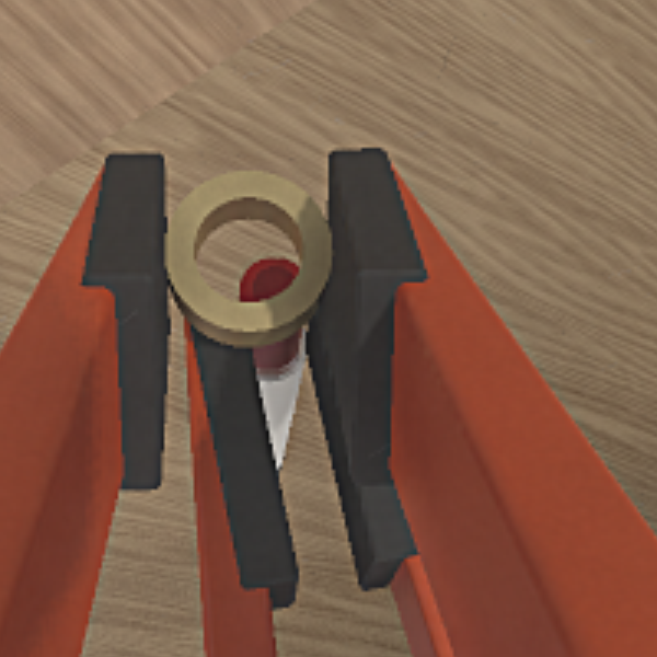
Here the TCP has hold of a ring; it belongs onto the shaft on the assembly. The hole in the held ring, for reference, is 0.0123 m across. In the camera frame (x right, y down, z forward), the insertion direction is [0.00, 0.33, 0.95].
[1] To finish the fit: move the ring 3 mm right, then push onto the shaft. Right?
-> Yes. It's already straight, so go ahead.
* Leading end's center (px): (247, 269)
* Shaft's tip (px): (275, 287)
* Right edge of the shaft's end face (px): (297, 289)
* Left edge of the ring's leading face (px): (168, 262)
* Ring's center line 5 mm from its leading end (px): (248, 256)
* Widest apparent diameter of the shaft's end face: 45 px
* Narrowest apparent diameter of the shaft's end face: 43 px
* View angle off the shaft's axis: 16 degrees
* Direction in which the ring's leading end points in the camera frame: [0.00, 0.33, 0.95]
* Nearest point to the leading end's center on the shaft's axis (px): (277, 267)
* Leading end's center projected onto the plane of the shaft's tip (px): (247, 289)
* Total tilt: 0 degrees
